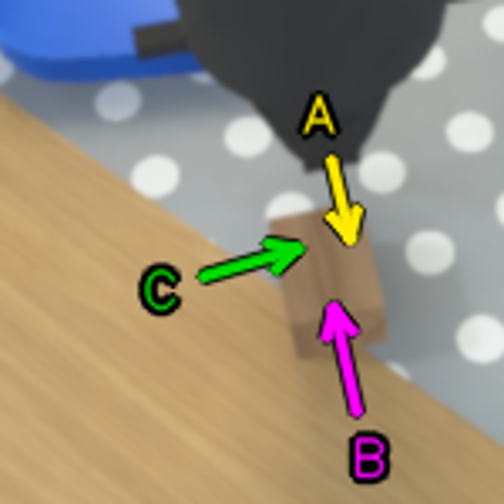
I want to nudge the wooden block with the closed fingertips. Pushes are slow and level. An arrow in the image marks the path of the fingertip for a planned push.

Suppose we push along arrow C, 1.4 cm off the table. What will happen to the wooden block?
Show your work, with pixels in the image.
The push goes from (203, 276) to (297, 248).
In the image, it goes mostly right.
The center of mass is at (328, 281).
The push's line passes above the center of mass.
Pushing right, above the center of mass, turns it clockwise.
Answer: It slides, and turns clockwise by about 40° (seen from above).
